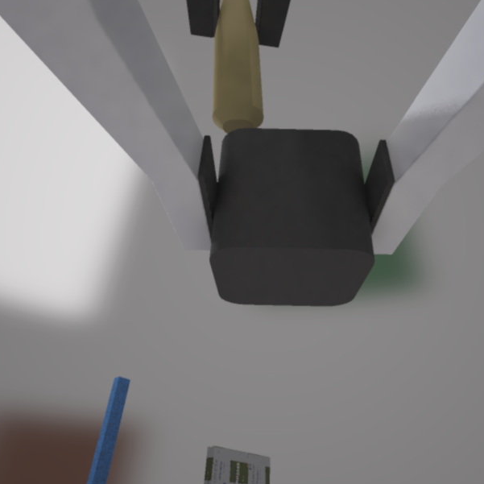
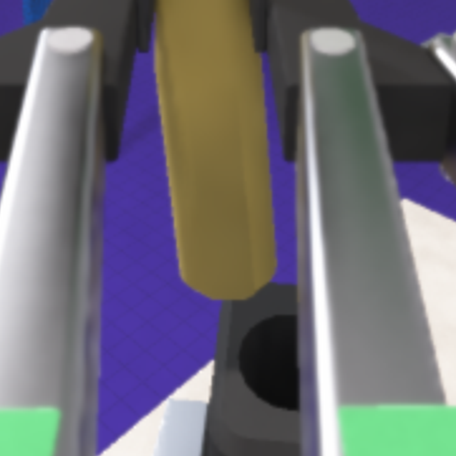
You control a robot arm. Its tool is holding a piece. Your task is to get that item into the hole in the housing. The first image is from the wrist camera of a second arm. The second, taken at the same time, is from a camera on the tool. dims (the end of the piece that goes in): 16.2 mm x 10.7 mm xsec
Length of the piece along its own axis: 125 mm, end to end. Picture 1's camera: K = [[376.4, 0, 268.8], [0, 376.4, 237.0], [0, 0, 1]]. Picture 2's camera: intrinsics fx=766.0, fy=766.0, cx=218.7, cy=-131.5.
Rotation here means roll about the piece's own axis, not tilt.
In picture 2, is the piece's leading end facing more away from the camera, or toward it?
away
